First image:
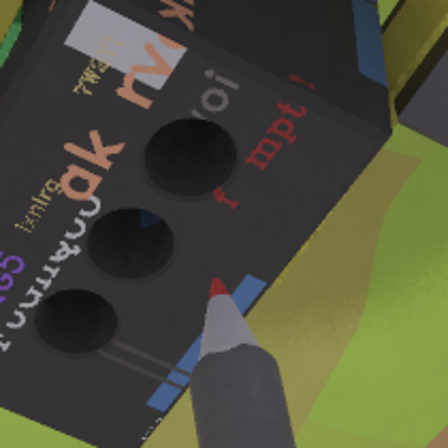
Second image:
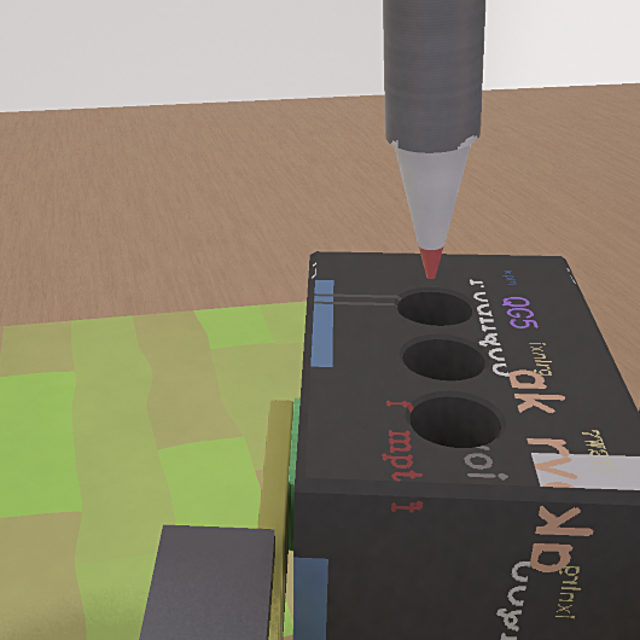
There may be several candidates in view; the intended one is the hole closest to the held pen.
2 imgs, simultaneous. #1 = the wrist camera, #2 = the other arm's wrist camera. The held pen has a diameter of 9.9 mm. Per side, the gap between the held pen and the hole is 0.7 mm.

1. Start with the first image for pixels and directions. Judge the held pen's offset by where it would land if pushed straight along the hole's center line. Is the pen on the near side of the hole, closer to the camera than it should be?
No

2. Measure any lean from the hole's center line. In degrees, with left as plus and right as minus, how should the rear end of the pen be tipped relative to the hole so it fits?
+6.3°

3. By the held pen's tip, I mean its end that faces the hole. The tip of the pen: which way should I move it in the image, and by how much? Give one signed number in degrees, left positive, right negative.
-6.3°

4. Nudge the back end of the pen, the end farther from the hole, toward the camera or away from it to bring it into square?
Away from it

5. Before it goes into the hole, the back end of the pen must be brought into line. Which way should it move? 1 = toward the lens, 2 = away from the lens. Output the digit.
2

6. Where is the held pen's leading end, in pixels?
(216, 281)

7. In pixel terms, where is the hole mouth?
(190, 160)

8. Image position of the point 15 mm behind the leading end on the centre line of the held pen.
(231, 363)

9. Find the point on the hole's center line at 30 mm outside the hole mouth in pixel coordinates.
(187, 321)

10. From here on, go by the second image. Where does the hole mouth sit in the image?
(455, 418)

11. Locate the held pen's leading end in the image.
(430, 276)

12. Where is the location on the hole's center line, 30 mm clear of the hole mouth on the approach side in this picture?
(480, 193)

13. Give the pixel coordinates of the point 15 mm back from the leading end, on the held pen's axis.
(432, 157)

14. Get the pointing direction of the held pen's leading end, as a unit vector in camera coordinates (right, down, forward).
[0.10, 0.81, 0.57]

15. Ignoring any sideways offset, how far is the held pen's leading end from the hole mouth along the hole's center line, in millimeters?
19.1 mm

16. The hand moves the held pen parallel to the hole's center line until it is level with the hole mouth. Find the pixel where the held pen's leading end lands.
(418, 412)

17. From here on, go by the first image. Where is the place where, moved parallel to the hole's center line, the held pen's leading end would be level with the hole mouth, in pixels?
(216, 182)
